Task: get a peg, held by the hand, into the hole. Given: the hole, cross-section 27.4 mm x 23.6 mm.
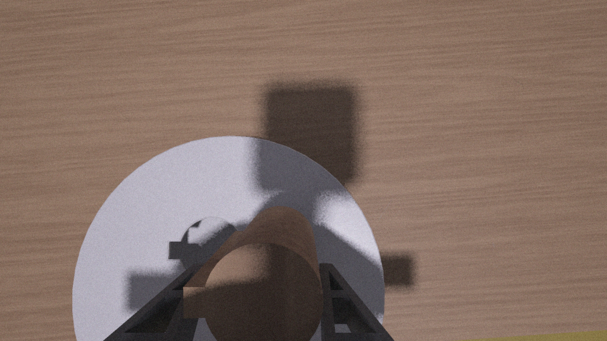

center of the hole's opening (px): [210, 250]
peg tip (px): [280, 239]
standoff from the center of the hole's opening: 6.1 mm
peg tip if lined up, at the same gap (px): [205, 252]
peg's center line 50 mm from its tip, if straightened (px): [257, 255]
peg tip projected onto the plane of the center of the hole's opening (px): [281, 238]

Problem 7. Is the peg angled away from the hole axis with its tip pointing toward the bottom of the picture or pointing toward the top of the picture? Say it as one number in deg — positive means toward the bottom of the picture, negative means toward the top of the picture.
-8.7

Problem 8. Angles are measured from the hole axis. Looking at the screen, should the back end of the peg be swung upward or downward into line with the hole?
upward

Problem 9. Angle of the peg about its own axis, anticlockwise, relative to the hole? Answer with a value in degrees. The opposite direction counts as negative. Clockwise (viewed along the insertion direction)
-0.2

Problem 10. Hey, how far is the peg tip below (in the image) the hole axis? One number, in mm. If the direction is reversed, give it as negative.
-4.3

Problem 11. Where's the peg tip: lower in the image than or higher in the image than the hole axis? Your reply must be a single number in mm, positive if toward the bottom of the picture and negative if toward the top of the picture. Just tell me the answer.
-4.3

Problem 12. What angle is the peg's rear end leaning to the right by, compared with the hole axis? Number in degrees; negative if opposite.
2.2

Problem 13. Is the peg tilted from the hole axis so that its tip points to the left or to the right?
left
